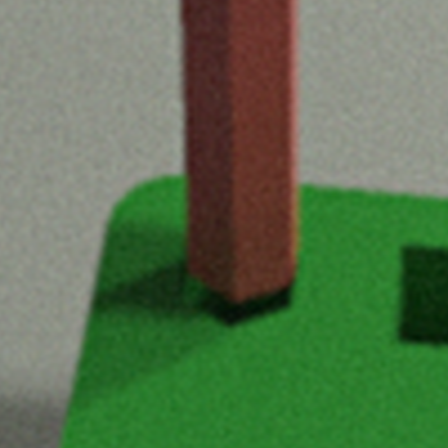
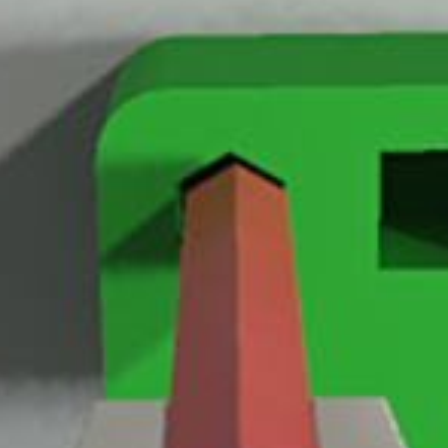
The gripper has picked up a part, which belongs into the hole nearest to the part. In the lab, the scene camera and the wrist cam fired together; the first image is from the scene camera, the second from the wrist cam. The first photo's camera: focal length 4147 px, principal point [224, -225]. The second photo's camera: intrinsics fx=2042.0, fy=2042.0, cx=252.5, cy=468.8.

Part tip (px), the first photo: [243, 255]
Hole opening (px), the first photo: [237, 277]
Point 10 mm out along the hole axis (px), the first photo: [236, 210]
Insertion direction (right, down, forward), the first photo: [0.01, 0.74, 0.67]
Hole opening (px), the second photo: [230, 213]
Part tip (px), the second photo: [236, 220]
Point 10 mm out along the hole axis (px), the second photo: [230, 235]
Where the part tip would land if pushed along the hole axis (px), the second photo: [236, 213]
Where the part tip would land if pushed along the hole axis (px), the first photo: [243, 277]

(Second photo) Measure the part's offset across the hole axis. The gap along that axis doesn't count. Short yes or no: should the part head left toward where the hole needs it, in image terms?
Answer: Yes

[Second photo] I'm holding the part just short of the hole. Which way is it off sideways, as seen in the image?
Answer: Right.

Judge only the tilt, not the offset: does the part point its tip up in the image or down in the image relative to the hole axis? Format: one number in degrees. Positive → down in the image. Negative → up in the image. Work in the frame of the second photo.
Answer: 0

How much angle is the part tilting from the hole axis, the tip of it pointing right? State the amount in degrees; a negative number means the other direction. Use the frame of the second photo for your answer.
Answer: 0

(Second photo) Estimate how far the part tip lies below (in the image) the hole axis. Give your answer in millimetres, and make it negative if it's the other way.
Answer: 0
